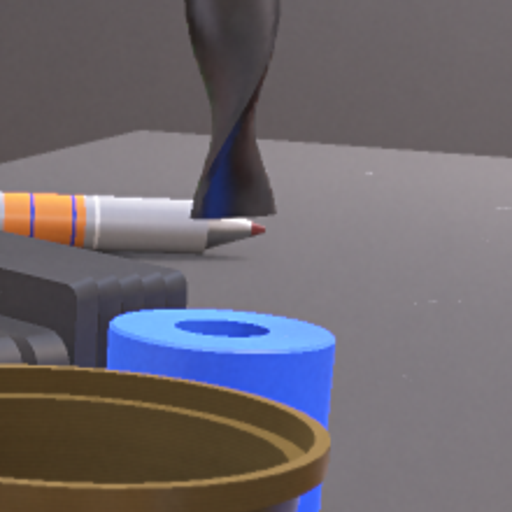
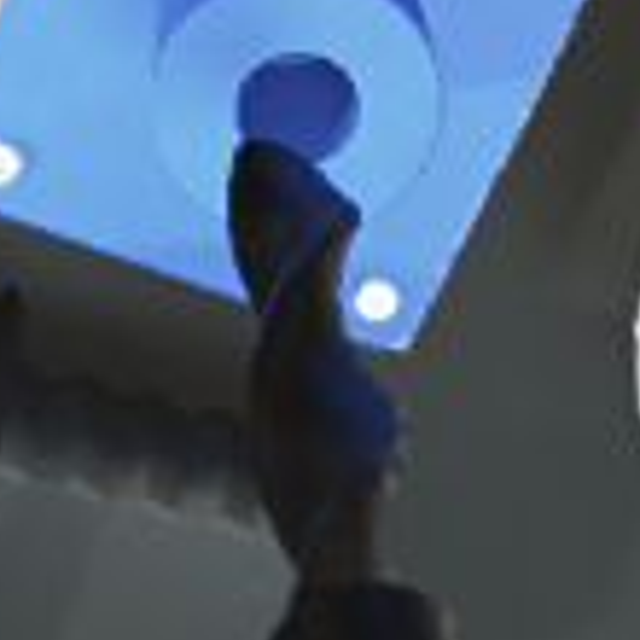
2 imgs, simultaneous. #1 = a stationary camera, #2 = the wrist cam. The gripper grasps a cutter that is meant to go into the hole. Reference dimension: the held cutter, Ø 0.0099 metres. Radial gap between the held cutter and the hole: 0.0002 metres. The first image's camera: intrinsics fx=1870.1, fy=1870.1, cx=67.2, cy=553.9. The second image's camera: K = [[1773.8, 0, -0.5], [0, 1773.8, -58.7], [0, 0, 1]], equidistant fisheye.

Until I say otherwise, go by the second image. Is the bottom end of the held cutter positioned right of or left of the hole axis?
left
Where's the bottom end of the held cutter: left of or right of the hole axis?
left
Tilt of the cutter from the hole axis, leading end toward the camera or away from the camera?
toward
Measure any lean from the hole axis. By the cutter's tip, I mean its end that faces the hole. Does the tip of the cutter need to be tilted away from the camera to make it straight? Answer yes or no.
yes
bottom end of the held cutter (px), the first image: (233, 216)
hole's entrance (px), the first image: (222, 328)
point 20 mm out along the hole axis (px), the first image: (237, 137)
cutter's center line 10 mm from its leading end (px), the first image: (233, 119)
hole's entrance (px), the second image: (297, 110)
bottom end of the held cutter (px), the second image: (287, 178)
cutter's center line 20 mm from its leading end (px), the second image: (312, 329)
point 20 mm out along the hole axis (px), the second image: (309, 223)
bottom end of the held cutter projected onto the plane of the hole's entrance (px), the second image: (282, 115)
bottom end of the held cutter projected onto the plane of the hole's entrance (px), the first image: (224, 326)
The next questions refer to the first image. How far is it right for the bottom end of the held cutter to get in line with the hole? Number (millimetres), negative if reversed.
-0.3
